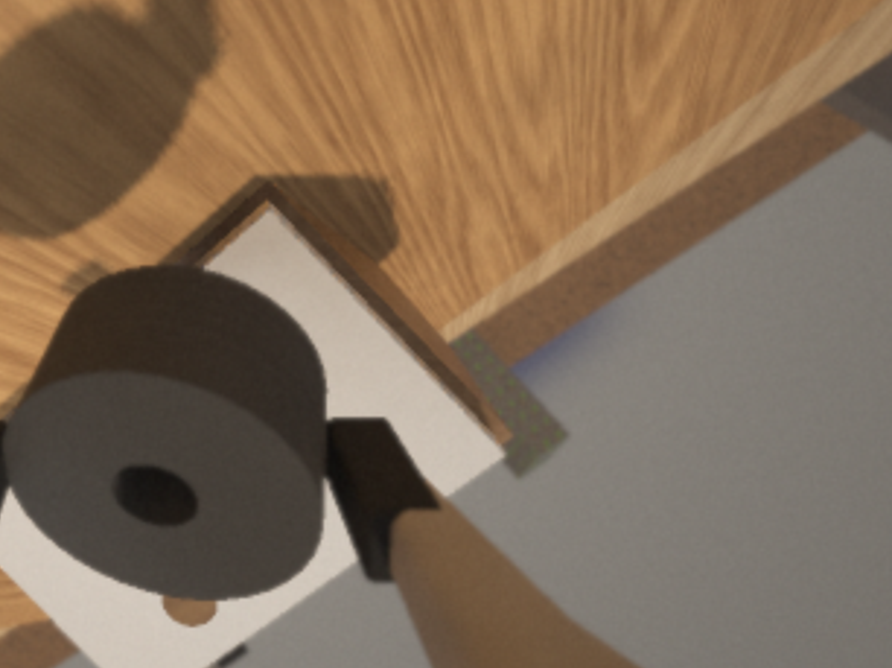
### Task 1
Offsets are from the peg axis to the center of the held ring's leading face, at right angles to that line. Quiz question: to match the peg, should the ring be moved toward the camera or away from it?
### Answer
Away from it
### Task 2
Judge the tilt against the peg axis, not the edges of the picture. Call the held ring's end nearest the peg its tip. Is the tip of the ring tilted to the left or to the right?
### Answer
The tip is tilted to the right.
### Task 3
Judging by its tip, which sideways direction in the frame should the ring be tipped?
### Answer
Left
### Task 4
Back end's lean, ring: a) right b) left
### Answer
b
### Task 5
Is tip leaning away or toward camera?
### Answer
toward
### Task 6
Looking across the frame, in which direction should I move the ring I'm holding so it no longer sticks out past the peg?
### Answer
To the right.
